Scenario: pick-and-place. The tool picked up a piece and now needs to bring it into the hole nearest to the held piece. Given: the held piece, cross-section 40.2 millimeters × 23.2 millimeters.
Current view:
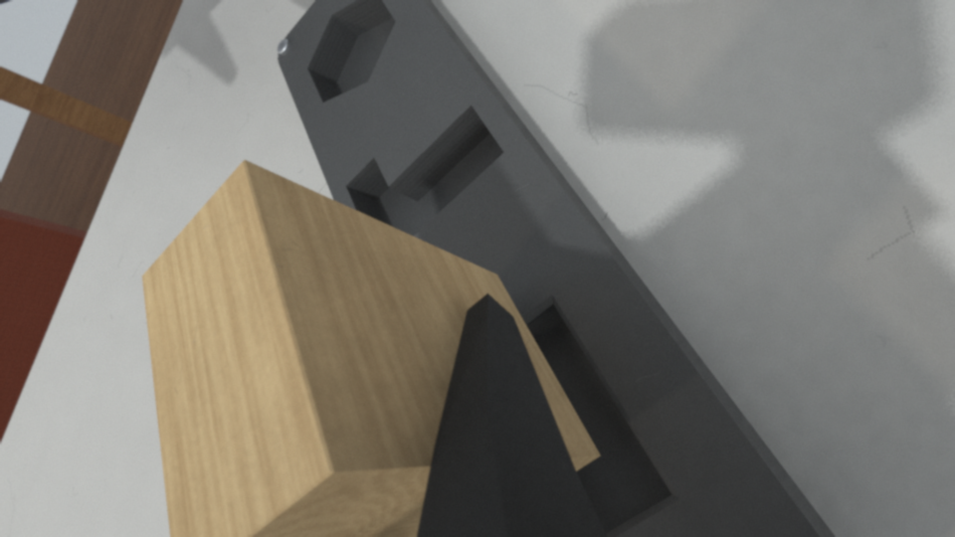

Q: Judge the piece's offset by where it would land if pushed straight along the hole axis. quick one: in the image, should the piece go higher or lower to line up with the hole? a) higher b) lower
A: b
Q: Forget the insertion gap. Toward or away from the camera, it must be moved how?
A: Toward the camera
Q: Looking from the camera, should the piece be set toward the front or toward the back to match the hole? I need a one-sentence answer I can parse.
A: It should be set toward the front.
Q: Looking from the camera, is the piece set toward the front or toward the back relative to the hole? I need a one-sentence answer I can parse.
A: It is set toward the back.
